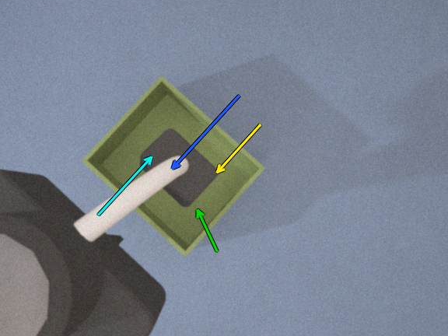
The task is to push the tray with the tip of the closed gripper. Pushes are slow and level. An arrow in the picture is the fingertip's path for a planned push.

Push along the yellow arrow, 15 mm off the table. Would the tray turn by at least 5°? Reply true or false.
true
